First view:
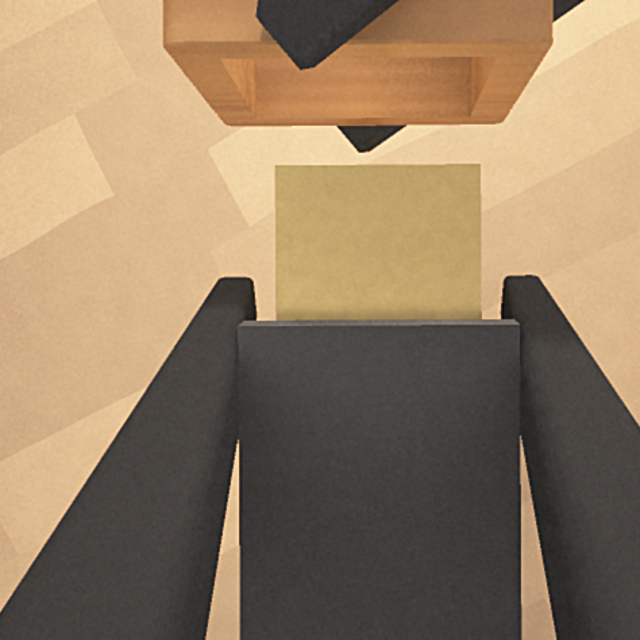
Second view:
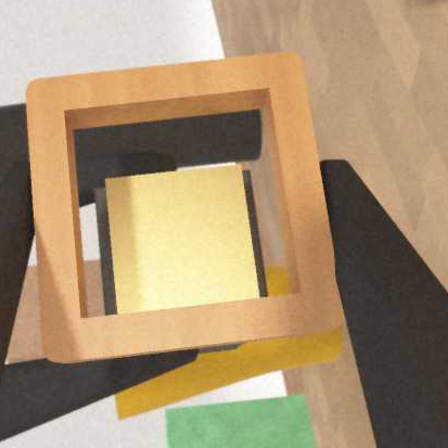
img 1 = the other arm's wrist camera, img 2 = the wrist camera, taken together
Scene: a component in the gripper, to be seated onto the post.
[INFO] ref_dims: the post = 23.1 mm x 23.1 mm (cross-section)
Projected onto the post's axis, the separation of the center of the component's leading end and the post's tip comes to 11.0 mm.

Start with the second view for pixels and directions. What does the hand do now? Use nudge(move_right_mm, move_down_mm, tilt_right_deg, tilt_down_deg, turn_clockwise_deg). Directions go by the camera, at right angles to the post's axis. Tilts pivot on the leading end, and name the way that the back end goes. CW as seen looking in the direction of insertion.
nudge(0.3, 2.0, 0, 0, 0)
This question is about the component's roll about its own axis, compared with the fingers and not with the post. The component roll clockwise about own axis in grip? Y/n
No
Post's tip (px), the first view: (377,180)
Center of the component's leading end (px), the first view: (361,91)
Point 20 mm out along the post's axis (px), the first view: (376,19)
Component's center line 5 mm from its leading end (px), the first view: (360,51)
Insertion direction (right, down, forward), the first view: [0.01, 1.00, 0.00]
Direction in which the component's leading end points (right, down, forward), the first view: [0.01, 1.00, 0.01]
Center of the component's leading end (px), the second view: (179,211)
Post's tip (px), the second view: (180,238)
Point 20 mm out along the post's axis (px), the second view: (180,211)
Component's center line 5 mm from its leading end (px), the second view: (178,204)
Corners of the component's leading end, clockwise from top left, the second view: (35,101), (291,73), (334,332), (54,365)
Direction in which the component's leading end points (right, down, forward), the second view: [0.00, 0.25, 0.97]
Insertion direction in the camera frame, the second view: [0.00, 0.25, 0.97]
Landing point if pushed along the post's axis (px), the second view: (179,226)
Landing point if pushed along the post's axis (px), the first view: (361,180)
